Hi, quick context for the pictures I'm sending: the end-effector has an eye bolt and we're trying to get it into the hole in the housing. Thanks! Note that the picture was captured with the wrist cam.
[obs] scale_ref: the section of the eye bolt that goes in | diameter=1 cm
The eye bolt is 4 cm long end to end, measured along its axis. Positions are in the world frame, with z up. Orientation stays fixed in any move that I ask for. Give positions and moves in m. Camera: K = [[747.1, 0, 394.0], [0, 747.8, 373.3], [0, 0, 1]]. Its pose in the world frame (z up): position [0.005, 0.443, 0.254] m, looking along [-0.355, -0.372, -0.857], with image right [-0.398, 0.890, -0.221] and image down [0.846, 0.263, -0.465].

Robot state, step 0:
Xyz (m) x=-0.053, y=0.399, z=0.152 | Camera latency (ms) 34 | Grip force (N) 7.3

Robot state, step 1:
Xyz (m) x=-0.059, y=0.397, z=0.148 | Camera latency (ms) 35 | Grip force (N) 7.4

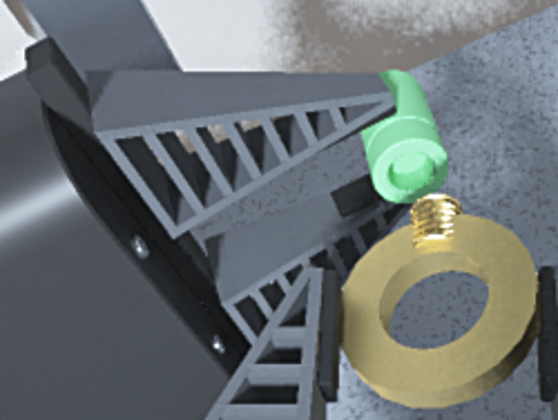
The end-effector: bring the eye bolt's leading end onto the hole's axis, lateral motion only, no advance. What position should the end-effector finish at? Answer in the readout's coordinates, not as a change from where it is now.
x=-0.056, y=0.396, z=0.135
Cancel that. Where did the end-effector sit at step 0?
x=-0.053, y=0.399, z=0.152
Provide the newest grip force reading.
7.4 N
